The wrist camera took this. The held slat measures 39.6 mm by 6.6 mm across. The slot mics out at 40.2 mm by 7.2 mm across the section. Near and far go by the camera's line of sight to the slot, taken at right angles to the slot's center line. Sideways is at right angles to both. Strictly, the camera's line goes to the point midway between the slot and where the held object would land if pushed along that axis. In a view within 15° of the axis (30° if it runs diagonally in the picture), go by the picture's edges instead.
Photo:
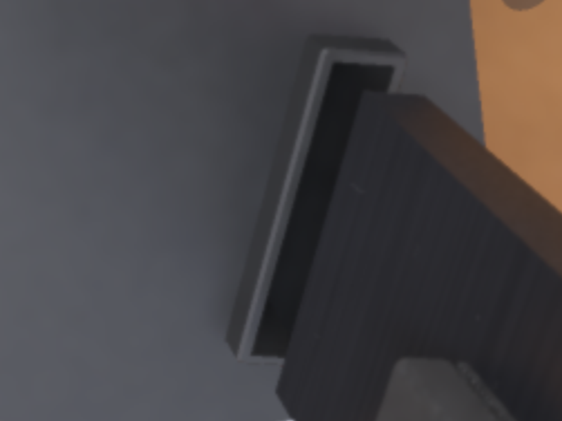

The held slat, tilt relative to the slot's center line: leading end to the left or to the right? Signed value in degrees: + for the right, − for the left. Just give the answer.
0
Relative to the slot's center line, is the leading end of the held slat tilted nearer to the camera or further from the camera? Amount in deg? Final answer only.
0°
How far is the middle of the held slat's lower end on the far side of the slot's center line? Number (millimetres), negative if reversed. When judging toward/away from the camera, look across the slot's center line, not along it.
0.0
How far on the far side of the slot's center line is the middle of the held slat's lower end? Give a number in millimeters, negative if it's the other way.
0.0
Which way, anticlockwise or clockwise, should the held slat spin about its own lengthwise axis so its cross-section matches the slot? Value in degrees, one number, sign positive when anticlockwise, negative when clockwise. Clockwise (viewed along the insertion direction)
0
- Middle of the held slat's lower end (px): (344,251)
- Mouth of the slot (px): (318,218)
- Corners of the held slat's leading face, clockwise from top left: (362,90), (423,94), (328,394), (274,391)
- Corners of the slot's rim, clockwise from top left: (332,61), (395,65), (306,359), (250,355)
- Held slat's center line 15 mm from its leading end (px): (401,321)
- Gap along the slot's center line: 7.8 mm
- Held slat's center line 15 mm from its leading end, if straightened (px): (401,322)
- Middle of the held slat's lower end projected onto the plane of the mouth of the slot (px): (318,218)
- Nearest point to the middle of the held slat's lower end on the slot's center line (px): (344,251)
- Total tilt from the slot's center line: 0°
